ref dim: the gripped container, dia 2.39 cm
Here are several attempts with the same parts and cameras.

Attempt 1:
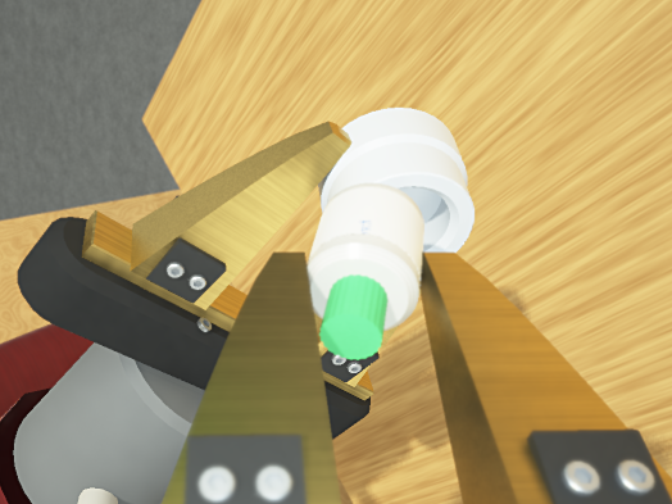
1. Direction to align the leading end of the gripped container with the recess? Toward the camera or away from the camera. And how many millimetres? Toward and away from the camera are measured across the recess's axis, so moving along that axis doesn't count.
Away, 19.3 mm
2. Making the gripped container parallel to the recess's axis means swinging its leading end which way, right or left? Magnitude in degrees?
Left, 12 degrees
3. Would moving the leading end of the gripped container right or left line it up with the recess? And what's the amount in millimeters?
Right, 6.7 mm
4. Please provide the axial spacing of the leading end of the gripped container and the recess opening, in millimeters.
14.6 mm

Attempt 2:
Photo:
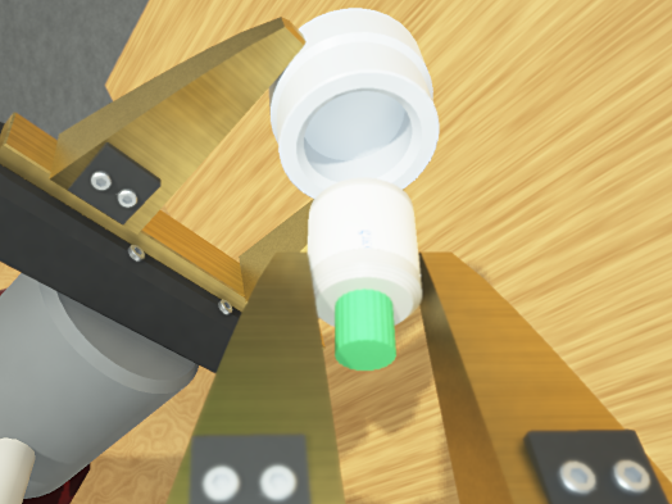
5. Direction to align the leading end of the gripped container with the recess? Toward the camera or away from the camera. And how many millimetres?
Toward, 5.8 mm
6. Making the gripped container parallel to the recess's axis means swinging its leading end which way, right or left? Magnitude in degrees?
Left, 7 degrees
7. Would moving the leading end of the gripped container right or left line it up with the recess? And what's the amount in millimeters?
Right, 2.7 mm
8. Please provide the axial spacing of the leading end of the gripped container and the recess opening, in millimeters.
16.2 mm

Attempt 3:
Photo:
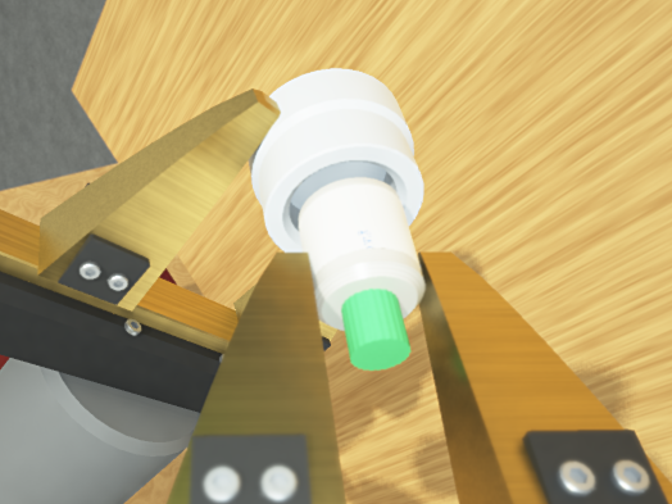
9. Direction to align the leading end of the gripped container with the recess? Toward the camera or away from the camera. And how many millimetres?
Away, 3.0 mm
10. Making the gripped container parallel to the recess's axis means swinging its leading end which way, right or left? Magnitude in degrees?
Left, 3 degrees
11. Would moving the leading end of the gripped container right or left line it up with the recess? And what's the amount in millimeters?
Left, 0.8 mm
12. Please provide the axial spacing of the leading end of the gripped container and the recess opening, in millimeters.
3.2 mm

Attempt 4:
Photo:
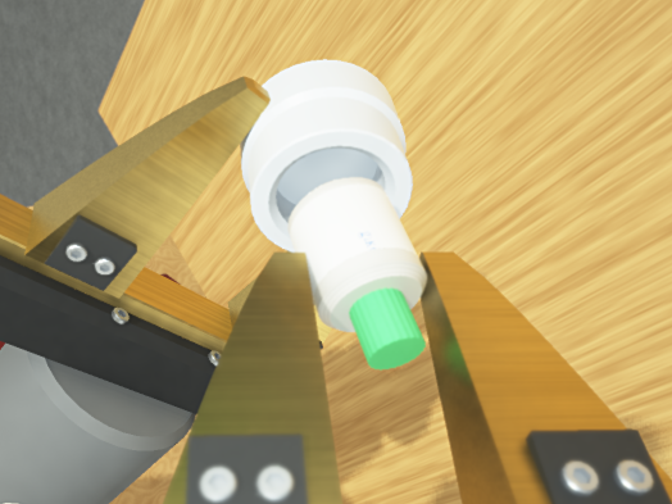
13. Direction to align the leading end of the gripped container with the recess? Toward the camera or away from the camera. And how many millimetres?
Away, 0.8 mm
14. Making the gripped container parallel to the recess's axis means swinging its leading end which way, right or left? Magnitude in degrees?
Right, 8 degrees
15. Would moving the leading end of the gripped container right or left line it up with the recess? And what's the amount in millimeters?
Left, 0.3 mm
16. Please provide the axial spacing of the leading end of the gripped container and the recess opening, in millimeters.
4.8 mm

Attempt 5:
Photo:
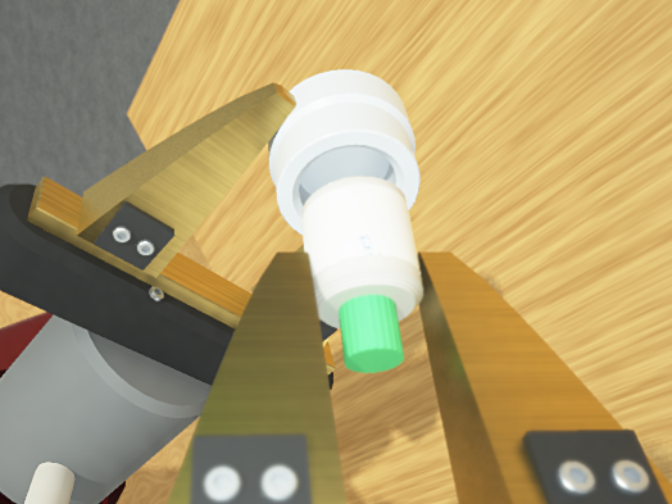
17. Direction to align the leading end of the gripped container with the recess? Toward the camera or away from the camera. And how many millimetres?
Away, 13.9 mm
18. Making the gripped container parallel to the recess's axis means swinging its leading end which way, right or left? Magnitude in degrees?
Left, 3 degrees
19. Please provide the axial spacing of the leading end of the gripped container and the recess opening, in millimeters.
21.5 mm

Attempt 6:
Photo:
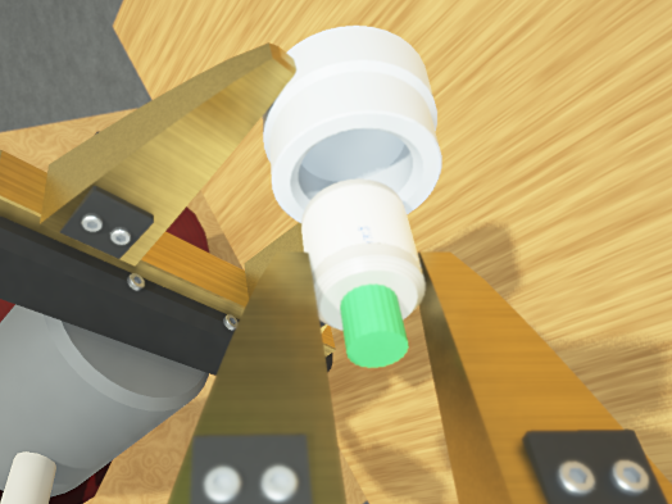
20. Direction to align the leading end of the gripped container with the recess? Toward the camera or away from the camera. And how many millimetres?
Toward, 6.8 mm
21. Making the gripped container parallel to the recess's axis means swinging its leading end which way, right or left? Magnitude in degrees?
Right, 2 degrees
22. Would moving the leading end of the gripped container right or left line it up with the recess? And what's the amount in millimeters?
Right, 2.1 mm
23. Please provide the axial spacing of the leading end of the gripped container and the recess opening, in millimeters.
4.3 mm

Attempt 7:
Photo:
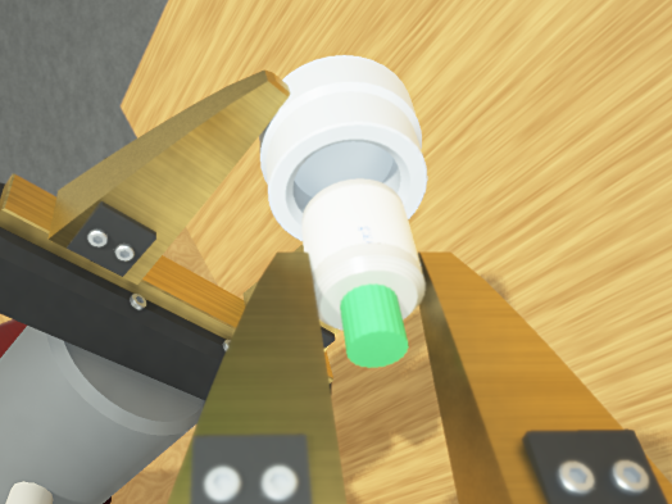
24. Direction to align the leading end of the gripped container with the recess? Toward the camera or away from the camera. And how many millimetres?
0.0 mm
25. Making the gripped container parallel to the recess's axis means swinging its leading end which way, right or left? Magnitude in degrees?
0 degrees
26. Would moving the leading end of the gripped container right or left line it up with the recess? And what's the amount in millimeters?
0.0 mm
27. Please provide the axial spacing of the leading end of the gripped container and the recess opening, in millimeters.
8.2 mm

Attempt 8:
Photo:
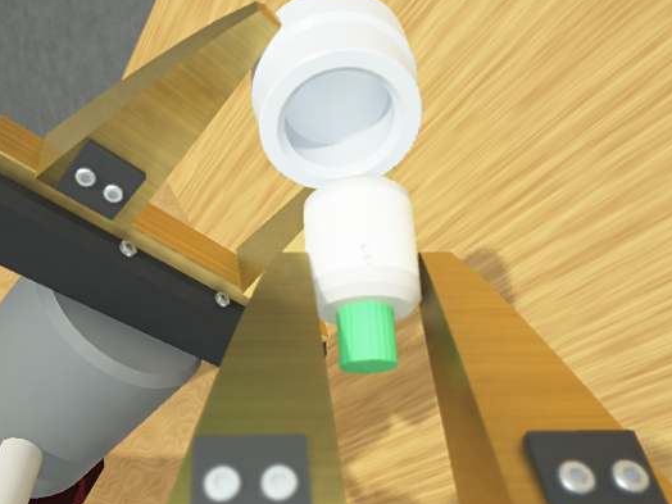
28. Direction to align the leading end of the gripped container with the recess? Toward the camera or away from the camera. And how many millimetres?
Toward, 7.1 mm
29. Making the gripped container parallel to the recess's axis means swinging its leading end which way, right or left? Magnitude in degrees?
Left, 6 degrees
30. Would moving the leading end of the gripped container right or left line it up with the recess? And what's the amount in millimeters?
Left, 0.3 mm
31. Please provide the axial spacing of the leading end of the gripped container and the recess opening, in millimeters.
18.1 mm
